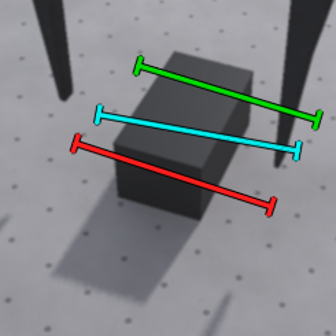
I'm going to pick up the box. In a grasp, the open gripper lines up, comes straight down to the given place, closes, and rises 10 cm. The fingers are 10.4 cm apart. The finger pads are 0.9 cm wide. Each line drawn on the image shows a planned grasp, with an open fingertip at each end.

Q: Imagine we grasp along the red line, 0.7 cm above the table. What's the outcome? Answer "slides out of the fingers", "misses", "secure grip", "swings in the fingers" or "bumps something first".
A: secure grip
